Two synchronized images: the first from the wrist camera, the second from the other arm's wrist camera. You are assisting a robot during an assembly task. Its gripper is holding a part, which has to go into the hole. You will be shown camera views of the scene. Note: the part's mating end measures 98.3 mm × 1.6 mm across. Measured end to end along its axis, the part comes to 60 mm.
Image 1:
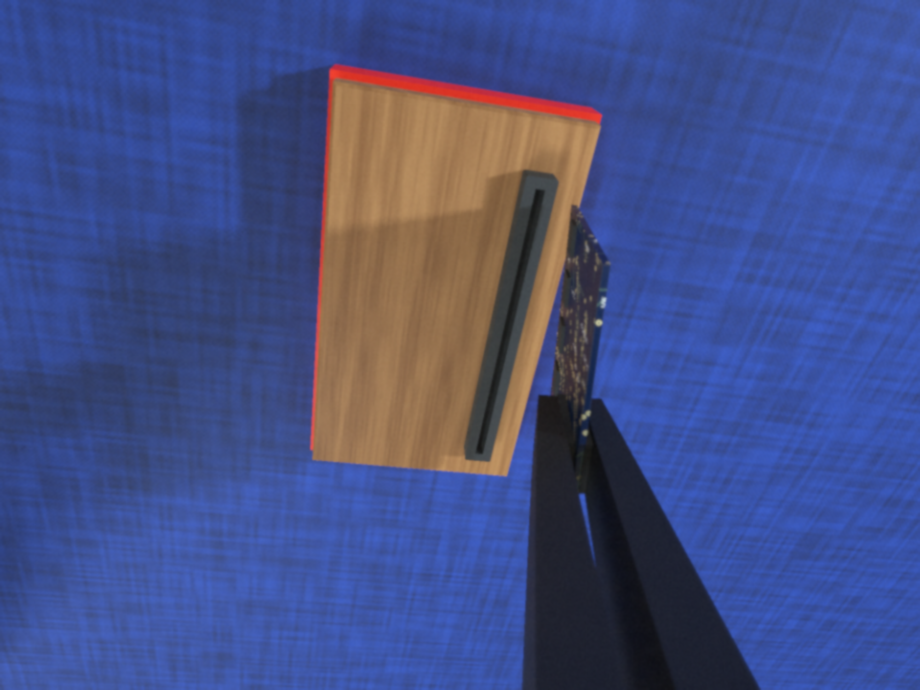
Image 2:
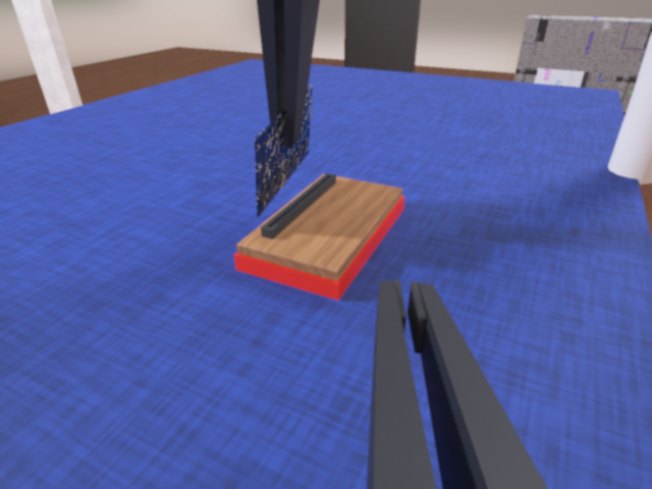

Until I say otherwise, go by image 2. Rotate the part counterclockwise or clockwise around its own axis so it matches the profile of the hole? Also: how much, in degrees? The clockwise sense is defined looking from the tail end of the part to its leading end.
7 degrees clockwise

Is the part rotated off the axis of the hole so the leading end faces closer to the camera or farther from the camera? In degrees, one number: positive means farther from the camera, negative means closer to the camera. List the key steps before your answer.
If it were straight, the part would be seen about 66° from end-on
It's seen about 57° from end-on
Its tail end leans 66 - 57 = 9° closer to the camera, so its leading end points farther from the camera
=> 9

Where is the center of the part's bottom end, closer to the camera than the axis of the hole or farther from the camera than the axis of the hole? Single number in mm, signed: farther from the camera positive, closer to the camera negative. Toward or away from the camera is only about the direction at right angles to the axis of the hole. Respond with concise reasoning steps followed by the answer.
Image 2: leading end at [285, 182], hole at [302, 198]
Image 1: leading end at [556, 361], hole at [505, 338]
Let g be the gap along the axis, d the offset away from image 2's camera, and s the offset to the right in image 2
s ≈ -12.9 mm
In image 2 it looks 13.2 mm out along the axis: 0.9 g + 0.44 d + 0.01 s = 13.2
In image 1 it looks 10.9 mm out along the axis: 0.51 g + 0.85 d + 0.11 s = 10.9
Solving: g = 10.9 mm, d = 7.9 mm
=> 7.9

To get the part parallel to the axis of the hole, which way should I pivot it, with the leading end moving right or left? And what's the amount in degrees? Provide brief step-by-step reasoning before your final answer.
Leading end at [285, 182]
20 mm back along its center line: [285, 159]
If it were straight, that would be at [283, 157]
The difference has a component of 2.0 px right
At about 1.33 px/mm, that's 2.0 / 1.33 = 1.5 mm
Its tail end leans asin(1.5 / 20) = 4° that way, so its leading end points left
=> 4 degrees right

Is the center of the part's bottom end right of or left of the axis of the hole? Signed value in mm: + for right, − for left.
-12.9
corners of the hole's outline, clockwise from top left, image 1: [534, 193], [544, 194], [483, 451], [475, 450]
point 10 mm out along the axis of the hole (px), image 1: [509, 354]
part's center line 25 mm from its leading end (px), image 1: [563, 399]
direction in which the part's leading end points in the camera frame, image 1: [0.07, -0.40, 0.91]
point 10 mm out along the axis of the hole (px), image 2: [302, 186]
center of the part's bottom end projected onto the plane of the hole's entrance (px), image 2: [286, 194]
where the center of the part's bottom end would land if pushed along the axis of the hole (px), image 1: [550, 343]
